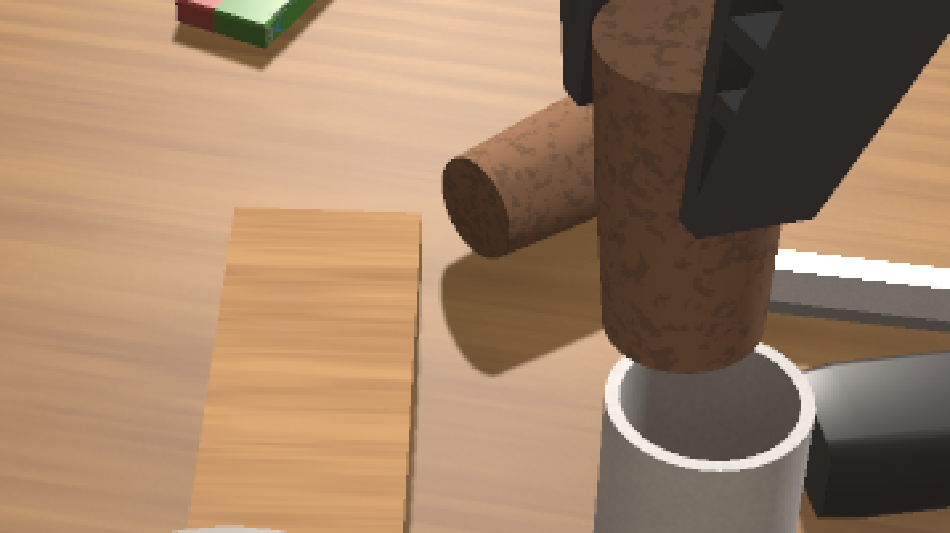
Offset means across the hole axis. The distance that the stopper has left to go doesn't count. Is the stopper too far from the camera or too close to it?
Too close to the camera, by 3 mm.
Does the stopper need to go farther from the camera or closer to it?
Farther from the camera, by 3 mm.
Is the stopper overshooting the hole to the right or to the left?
left
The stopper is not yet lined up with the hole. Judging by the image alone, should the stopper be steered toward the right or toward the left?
Toward the right
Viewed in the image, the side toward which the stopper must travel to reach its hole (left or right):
Right
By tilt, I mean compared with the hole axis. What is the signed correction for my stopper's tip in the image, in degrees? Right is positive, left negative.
-3°
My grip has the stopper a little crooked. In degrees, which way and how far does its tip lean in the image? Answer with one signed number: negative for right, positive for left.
-3°
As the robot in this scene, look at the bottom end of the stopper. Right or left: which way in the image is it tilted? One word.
right
